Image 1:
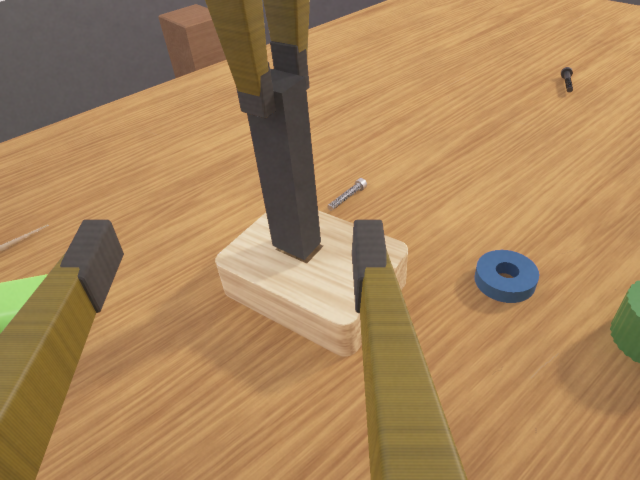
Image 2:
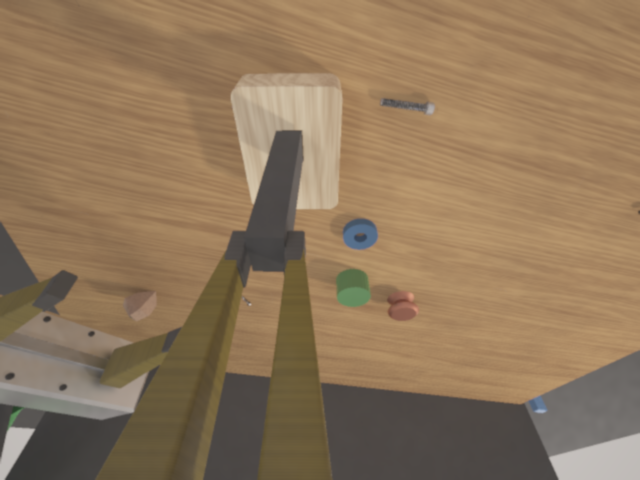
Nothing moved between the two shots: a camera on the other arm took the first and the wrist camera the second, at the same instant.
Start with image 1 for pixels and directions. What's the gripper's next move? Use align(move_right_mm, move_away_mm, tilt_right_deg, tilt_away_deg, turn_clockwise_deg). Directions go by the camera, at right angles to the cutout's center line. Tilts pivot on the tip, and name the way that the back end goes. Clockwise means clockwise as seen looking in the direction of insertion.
align(1.3, -0.5, 0, 2, 0)
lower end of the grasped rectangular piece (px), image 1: (296,243)
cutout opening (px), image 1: (299,247)
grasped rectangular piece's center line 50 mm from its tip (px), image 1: (287,179)
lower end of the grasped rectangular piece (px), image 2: (289,146)
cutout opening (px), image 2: (291,146)
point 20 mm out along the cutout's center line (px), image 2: (288,159)
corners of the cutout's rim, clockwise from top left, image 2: (277,130), (302,130), (303,161), (280,161)
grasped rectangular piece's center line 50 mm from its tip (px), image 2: (281,185)
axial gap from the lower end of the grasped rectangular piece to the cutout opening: 3 mm
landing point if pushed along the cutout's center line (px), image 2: (290,144)
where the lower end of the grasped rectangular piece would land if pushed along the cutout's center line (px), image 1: (297,247)
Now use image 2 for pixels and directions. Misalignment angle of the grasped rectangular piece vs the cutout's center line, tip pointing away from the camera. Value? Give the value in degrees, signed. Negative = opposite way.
-1
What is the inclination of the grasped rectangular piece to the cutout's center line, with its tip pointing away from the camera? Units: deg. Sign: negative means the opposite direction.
-1
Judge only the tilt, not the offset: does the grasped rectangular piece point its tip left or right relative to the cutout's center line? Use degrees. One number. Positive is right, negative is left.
+1
